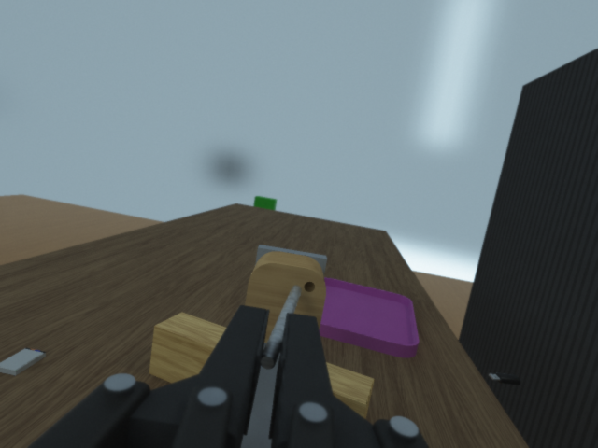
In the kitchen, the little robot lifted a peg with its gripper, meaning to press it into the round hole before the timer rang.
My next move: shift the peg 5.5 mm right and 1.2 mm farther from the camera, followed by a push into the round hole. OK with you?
No. Tilt the peg's rear end 7° right, pivoting on its tip. Then make that move, and slide it straight in.
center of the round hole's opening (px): (309, 286)
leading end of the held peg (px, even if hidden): (296, 289)
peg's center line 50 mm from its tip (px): (272, 350)
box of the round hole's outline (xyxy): [304, 281, 315, 292]
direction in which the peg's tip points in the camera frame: [0.13, -0.17, 0.98]
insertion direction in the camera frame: [0.01, -0.16, 0.99]
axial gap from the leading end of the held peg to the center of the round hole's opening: 7.0 mm
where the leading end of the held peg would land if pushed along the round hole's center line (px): (296, 284)
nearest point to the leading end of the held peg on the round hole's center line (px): (309, 292)
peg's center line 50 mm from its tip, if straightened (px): (293, 349)
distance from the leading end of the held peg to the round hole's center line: 5.6 mm
